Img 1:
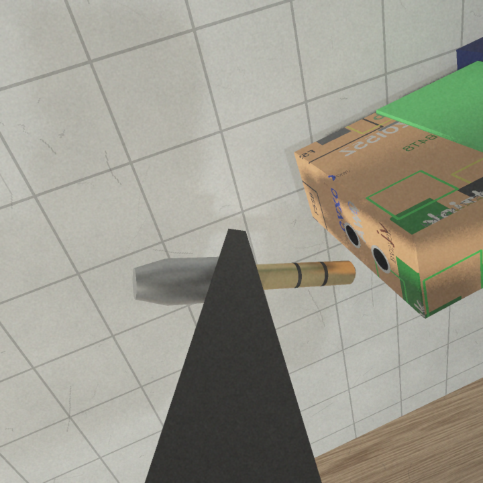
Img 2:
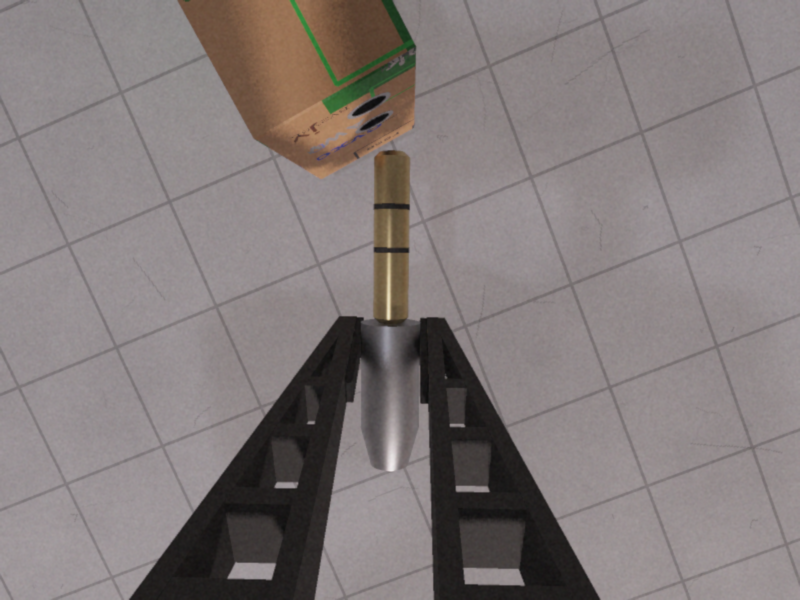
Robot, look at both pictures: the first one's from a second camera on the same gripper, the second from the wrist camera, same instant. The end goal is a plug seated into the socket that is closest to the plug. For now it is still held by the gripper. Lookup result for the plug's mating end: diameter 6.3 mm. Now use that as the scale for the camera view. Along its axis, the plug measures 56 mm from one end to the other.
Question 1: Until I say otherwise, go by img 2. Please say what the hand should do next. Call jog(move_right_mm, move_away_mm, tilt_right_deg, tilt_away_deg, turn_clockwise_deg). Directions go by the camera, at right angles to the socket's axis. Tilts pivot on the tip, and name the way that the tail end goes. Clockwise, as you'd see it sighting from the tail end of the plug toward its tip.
jog(0.2, -0.6, 29, 2, 0)
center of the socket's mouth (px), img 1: (380, 259)
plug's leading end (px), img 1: (351, 272)
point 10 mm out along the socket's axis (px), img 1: (347, 276)
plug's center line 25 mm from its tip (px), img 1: (264, 276)
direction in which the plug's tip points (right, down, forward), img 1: [0.94, -0.02, 0.35]
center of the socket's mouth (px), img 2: (368, 105)
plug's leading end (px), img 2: (392, 152)
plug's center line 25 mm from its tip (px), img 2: (390, 294)
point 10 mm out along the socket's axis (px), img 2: (396, 158)
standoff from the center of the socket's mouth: 8.7 mm
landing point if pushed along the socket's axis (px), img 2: (368, 107)
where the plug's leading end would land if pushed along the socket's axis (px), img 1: (379, 257)
